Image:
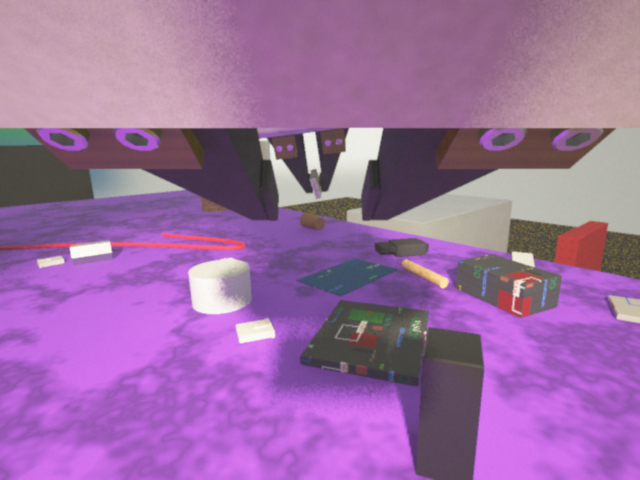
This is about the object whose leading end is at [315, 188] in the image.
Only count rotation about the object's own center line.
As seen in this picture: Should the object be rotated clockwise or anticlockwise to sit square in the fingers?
Clockwise

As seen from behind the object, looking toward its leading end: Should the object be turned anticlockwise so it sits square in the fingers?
Yes

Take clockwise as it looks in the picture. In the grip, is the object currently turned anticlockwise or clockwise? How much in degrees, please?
Anticlockwise, 8.7 deg
